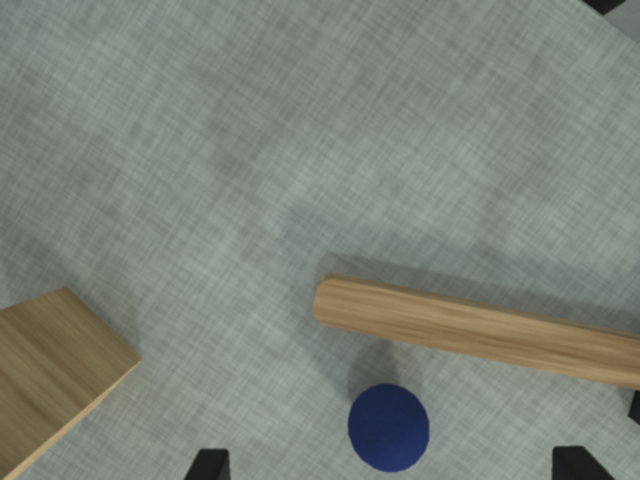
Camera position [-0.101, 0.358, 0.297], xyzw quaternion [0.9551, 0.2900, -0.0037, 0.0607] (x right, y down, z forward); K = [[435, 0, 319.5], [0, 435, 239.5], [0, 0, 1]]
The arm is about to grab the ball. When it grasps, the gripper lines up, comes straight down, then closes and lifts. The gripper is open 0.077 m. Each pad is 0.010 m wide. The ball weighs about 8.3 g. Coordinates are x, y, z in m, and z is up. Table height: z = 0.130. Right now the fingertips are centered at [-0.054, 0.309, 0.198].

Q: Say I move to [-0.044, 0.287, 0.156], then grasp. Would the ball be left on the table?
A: Yes.

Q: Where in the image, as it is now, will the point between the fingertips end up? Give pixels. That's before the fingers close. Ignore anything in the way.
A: [360, 454]

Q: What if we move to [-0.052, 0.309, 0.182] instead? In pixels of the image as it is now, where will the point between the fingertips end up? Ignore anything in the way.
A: [386, 437]
